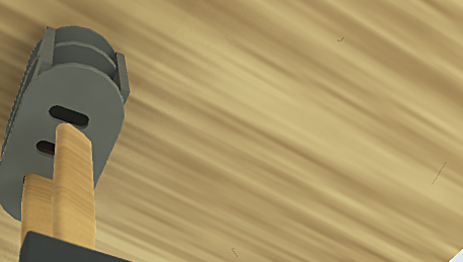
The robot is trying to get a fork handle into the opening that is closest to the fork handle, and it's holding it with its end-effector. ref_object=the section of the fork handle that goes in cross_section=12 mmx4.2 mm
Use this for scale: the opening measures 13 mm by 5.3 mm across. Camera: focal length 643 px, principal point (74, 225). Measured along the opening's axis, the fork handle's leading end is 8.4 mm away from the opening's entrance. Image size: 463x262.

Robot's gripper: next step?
Swing the fork handle's rear end 2.2° away from the camera, pivoting on its leading end. Twist it 17.7° counterclockwise, as seen from its rear end. Move the fork handle 1.6 mm left and 0.7 mm towards the camera. Then push it straight in.

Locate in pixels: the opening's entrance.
(68, 117)

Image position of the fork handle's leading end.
(73, 131)

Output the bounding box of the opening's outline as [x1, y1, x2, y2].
[48, 105, 89, 129]

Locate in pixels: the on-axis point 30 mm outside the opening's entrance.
(67, 165)

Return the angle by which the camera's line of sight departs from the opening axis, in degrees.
25.0°

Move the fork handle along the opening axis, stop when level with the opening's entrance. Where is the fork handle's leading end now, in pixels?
(74, 119)

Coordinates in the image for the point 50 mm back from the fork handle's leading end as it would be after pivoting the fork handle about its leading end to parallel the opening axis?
(72, 227)
